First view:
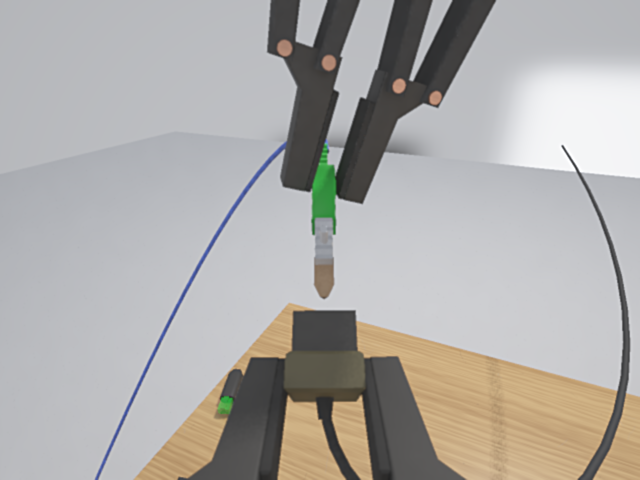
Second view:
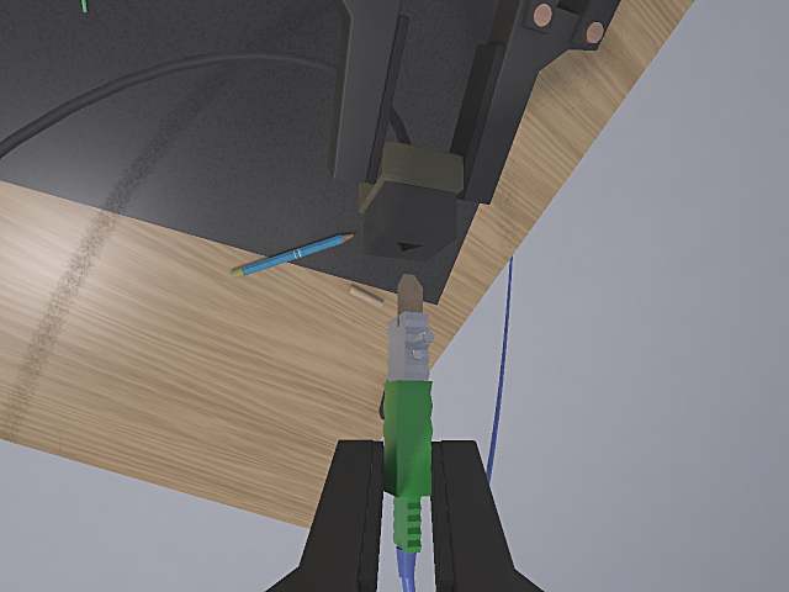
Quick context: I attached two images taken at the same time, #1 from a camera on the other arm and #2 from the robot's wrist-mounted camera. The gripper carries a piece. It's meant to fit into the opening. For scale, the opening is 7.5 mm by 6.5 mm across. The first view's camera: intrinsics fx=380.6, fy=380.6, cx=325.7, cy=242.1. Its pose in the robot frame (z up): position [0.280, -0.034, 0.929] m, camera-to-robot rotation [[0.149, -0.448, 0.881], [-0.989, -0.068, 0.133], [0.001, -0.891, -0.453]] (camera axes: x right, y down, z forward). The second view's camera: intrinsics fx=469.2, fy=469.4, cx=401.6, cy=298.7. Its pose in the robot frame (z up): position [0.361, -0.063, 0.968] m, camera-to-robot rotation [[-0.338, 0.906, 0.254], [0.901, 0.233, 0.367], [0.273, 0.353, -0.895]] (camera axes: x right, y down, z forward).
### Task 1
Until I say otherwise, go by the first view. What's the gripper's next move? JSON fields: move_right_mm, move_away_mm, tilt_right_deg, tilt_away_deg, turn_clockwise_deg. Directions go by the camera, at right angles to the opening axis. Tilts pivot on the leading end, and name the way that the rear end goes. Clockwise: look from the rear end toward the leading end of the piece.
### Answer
{"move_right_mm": 0.1, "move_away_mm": 0.0, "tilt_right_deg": 0, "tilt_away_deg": 0, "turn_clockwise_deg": 0}
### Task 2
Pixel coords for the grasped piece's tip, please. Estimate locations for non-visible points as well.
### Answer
(324, 297)
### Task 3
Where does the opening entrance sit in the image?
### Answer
(324, 320)
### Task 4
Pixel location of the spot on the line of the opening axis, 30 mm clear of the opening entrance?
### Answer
(324, 242)
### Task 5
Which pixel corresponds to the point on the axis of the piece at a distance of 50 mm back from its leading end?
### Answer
(323, 182)
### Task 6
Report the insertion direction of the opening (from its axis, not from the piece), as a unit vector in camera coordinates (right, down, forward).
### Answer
[0.01, 0.87, -0.49]
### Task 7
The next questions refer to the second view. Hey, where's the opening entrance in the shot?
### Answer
(407, 246)
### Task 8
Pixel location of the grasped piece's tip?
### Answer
(407, 275)
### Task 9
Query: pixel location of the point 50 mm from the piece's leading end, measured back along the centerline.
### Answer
(406, 472)
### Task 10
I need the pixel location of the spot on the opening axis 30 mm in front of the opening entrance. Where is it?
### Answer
(407, 356)
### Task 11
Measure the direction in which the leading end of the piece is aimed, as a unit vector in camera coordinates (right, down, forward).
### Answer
[0.01, -0.97, 0.24]
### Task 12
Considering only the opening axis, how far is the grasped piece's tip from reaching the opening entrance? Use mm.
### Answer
8.1 mm
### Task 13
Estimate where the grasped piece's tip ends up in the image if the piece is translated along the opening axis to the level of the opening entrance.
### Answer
(408, 246)
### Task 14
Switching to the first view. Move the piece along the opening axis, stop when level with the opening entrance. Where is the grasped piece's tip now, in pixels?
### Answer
(324, 320)
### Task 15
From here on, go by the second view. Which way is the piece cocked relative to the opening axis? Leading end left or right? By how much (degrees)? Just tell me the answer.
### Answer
0 degrees
